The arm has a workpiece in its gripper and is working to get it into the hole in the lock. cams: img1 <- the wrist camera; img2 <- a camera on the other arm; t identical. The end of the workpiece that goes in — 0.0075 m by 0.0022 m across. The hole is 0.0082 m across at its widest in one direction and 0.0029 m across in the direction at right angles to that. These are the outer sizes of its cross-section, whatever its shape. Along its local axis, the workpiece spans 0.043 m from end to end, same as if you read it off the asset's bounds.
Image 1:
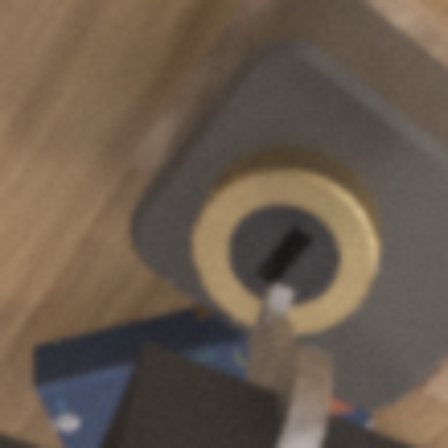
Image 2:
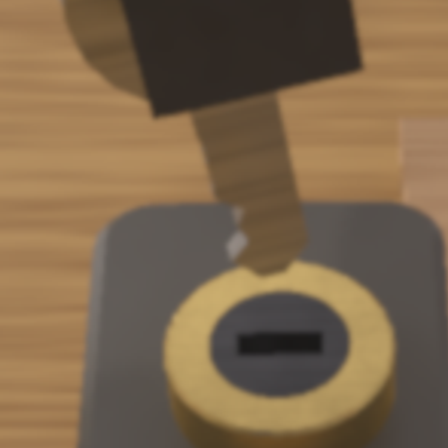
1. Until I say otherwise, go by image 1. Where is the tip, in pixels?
(272, 300)

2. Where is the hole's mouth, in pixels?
(283, 256)

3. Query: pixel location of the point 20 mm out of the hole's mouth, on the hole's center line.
(257, 346)

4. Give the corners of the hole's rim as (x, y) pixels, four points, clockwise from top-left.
(294, 224), (314, 239), (273, 287), (253, 273)

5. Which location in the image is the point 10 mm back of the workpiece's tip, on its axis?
(270, 344)

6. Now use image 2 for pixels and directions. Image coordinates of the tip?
(271, 267)

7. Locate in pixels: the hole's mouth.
(280, 343)

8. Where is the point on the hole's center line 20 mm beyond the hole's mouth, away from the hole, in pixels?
(268, 196)

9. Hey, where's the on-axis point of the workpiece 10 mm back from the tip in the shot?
(252, 186)

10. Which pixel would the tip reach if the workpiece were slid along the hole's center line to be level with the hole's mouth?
(277, 342)

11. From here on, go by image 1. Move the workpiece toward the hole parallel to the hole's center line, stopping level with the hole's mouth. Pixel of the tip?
(286, 255)

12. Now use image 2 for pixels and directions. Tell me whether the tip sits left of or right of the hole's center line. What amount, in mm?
0.2 mm left

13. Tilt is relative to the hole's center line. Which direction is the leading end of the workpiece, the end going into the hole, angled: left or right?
right

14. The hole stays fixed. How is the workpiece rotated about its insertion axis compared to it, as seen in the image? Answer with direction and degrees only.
counterclockwise 13 degrees

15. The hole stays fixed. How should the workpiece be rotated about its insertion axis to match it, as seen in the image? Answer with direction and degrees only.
clockwise 13 degrees

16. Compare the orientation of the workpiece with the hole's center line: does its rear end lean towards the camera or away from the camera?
away

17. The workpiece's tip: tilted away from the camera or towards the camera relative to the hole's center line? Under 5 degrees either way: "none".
none

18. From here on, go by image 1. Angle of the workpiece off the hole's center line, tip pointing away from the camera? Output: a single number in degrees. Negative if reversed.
5

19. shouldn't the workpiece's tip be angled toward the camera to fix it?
yes
